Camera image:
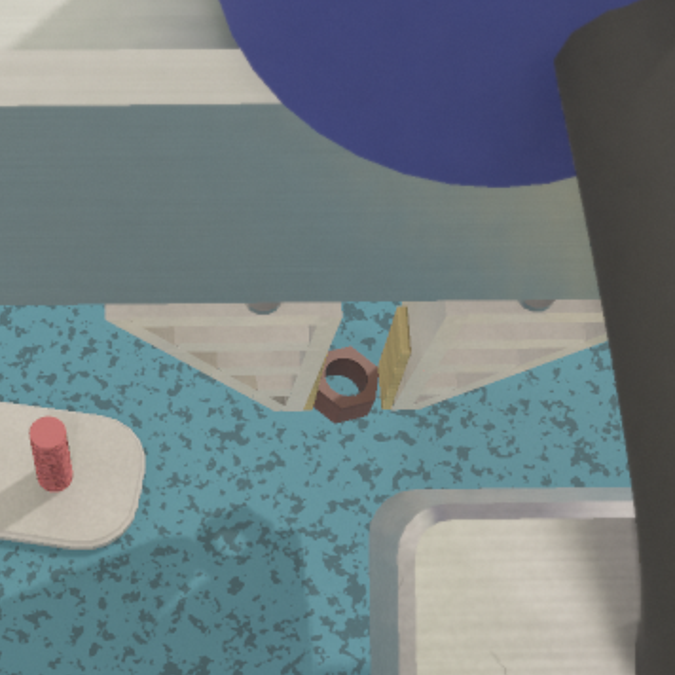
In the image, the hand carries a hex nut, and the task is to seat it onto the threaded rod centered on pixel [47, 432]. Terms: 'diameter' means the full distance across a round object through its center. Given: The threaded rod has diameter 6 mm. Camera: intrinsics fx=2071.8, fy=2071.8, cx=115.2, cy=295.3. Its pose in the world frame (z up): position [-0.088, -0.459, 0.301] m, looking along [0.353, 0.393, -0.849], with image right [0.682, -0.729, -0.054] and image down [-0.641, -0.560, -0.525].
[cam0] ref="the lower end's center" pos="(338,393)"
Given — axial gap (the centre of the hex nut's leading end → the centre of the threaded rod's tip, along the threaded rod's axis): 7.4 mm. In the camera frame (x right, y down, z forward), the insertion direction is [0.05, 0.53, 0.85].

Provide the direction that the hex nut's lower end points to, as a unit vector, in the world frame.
[-0.14, 0.13, -0.98]

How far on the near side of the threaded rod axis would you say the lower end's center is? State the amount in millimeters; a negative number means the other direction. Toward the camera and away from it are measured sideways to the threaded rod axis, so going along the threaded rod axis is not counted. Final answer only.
0

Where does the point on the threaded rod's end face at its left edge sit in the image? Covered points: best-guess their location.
(28,433)

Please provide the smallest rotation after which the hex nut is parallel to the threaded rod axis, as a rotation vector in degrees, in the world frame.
[-7, -8, 0]

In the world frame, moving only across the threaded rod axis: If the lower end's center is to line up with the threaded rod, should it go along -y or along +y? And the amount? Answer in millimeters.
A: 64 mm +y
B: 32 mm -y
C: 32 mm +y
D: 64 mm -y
C

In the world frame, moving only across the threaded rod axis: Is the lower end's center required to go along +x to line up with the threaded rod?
no

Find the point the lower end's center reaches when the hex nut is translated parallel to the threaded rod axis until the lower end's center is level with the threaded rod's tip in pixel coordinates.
(336,417)

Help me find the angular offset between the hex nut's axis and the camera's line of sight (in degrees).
33

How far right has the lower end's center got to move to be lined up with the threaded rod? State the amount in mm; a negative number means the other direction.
-45

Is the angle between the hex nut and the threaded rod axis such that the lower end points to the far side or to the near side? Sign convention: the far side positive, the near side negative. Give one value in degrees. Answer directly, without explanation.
-1

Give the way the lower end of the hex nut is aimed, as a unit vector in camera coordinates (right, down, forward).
[-0.14, 0.54, 0.83]

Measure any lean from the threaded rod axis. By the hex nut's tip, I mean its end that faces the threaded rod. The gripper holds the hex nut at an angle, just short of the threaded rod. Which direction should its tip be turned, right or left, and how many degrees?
Right, 11 degrees

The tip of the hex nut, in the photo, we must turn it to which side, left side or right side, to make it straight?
right
